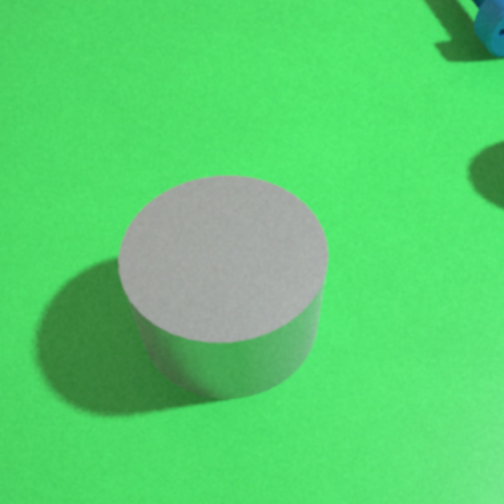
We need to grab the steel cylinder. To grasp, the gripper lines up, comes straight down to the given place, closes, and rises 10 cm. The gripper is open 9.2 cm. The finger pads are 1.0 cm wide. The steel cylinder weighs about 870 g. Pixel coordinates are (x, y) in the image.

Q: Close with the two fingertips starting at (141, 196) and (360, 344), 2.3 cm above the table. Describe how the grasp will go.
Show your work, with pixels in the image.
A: Way in: clear.
The fingers overlap it by 1.5 cm from their tips.
Width at the pads: 6.1 cm
Once gripped, the pads press on it about 5° from head-on.
Weight: about 870 g
Center of mass: (226, 285), 0.7 cm horizontally from the middle of where it's gripped
The pads can hold that.
Answer: It's held firmly, and lifts cleanly.
